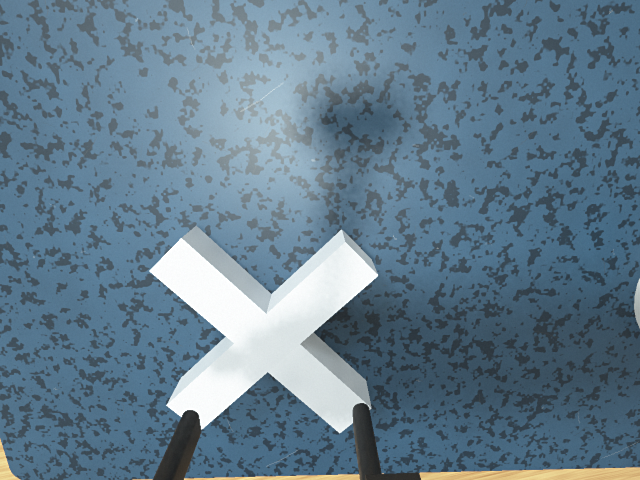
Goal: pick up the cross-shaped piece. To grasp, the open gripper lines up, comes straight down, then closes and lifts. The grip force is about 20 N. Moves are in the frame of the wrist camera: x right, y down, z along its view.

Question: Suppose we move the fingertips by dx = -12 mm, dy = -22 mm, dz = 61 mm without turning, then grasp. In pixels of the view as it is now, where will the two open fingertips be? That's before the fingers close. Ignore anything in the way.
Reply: [212, 331] and [322, 327]

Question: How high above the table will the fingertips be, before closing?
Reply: 12 mm

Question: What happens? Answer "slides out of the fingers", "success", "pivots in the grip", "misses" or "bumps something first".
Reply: success

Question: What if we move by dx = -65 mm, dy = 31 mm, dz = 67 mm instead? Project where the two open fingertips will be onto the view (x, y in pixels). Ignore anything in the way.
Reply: [125, 419] and [231, 415]

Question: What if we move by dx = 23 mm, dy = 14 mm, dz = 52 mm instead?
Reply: [273, 402] and [387, 398]
